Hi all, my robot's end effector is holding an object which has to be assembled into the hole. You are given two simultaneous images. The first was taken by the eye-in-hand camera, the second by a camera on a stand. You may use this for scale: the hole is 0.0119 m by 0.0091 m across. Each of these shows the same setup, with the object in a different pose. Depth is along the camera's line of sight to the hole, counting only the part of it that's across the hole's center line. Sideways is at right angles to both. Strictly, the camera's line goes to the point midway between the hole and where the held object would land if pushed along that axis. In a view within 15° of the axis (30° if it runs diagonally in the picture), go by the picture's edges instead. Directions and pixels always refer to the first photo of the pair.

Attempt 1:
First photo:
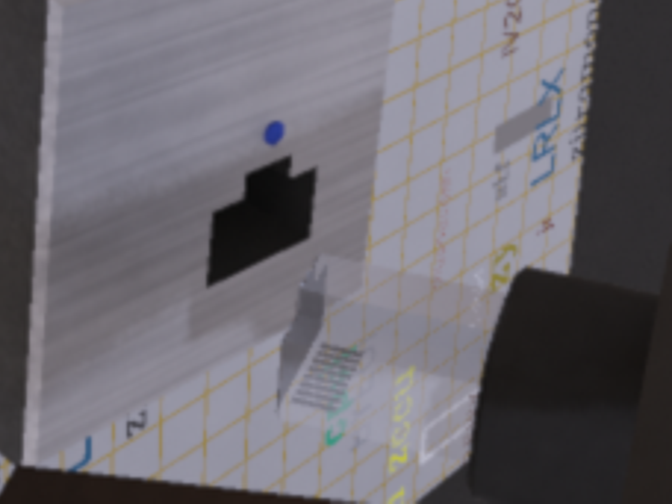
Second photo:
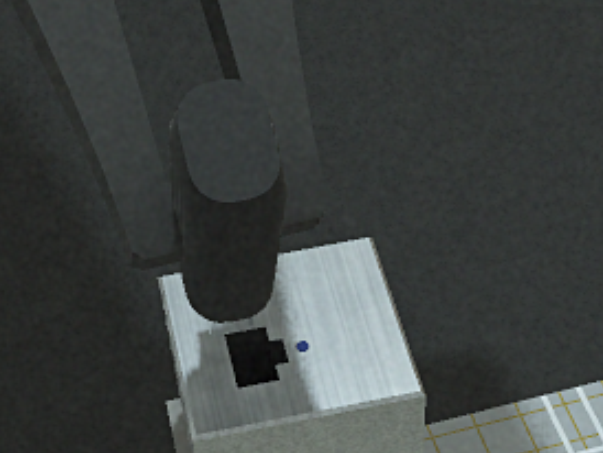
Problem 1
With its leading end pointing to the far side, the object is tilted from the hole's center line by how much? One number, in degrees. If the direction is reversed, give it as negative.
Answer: -20
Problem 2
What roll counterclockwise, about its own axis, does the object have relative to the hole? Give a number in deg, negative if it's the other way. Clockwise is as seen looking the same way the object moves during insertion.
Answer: 2
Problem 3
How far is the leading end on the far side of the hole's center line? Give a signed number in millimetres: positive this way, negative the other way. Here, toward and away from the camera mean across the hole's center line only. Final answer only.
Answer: -1.6
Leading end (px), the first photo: (302, 333)

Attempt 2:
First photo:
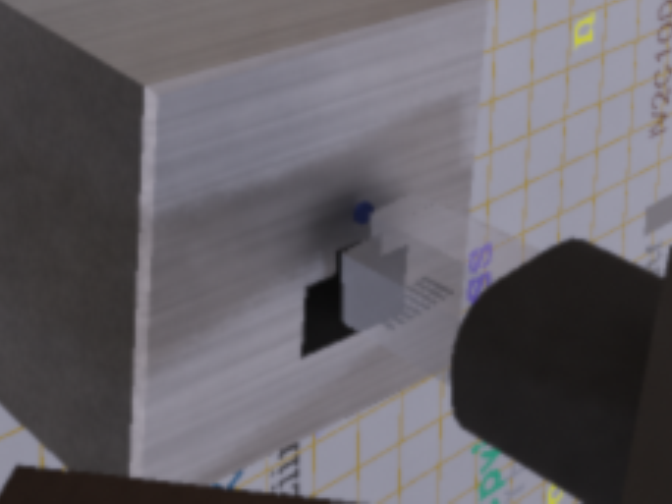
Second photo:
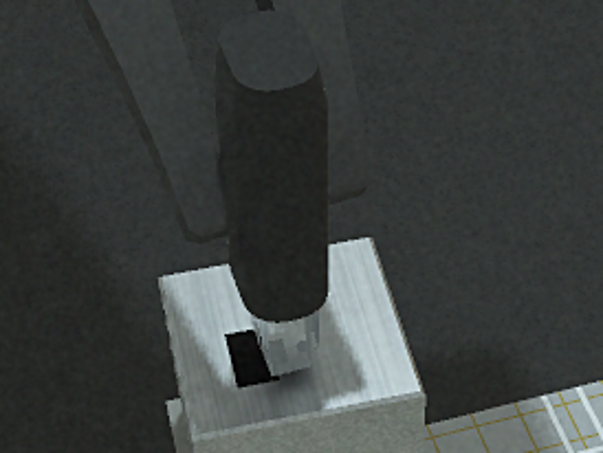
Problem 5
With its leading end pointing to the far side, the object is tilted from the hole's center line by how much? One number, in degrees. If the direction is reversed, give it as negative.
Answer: -1
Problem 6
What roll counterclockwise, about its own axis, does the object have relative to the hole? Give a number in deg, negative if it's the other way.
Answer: 6
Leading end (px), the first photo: (390, 258)

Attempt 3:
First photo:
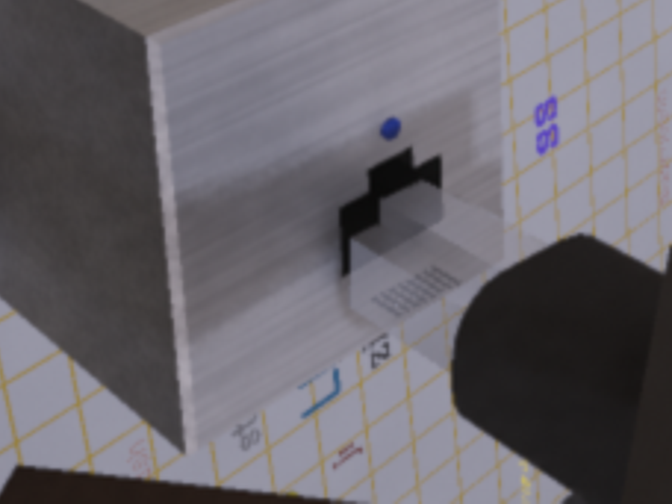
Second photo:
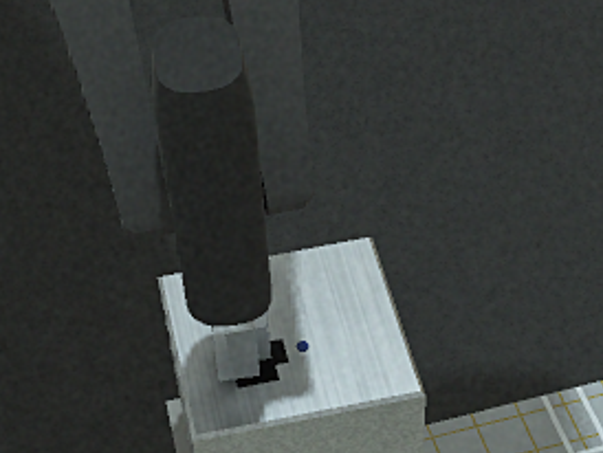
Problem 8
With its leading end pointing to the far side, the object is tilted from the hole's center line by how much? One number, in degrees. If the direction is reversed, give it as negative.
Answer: 0
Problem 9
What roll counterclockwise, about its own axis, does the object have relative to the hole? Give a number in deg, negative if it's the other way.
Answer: -4
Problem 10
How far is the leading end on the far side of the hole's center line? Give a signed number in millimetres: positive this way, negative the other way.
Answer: 1.4
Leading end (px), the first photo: (399, 246)

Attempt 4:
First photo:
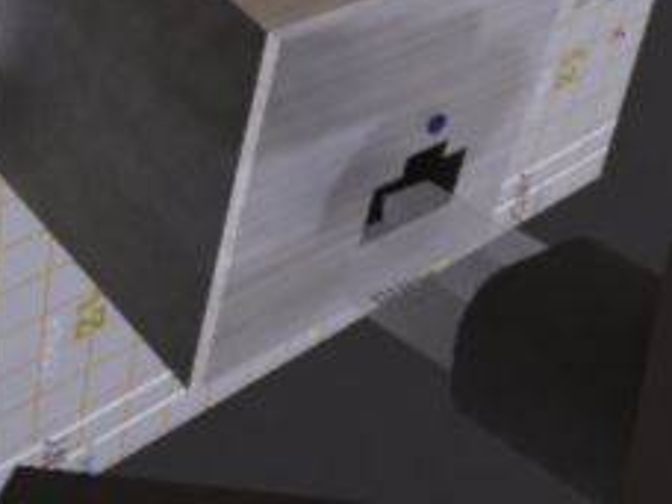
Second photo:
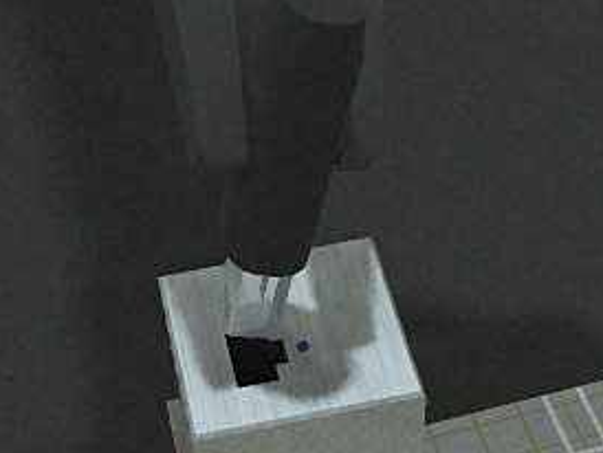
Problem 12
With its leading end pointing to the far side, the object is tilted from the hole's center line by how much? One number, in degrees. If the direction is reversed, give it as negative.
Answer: 13
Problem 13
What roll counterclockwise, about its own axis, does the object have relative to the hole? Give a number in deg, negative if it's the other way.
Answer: -3
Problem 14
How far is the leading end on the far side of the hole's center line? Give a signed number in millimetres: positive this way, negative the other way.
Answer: -4.1
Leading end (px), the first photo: (399, 246)

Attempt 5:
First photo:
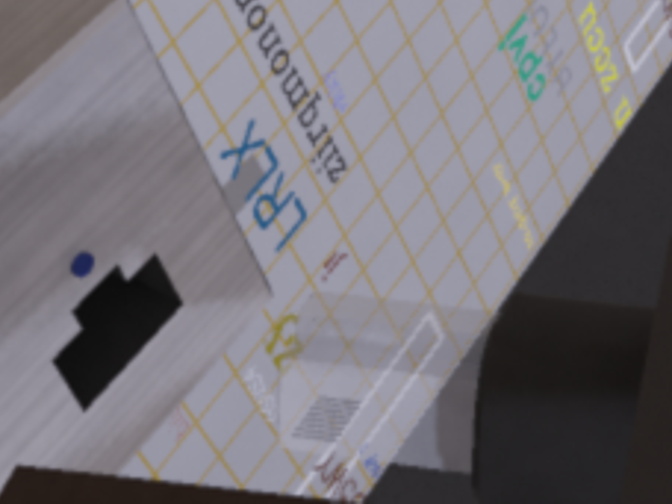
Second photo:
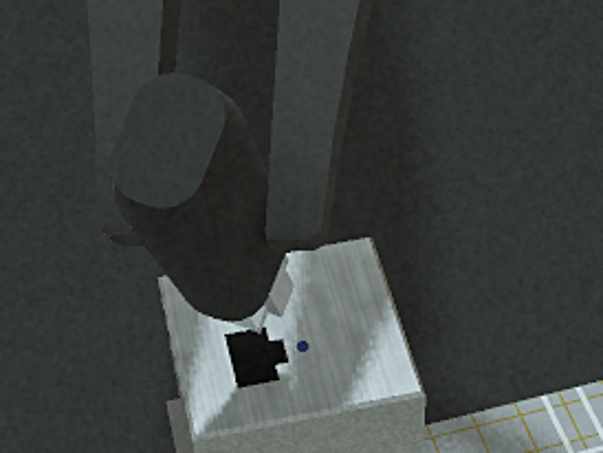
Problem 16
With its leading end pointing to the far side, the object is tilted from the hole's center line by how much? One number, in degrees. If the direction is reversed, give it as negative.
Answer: -21
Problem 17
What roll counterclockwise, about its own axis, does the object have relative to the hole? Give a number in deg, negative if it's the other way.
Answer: -36
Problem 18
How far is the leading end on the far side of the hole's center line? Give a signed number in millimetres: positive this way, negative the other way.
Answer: 0.2
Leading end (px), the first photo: (300, 372)
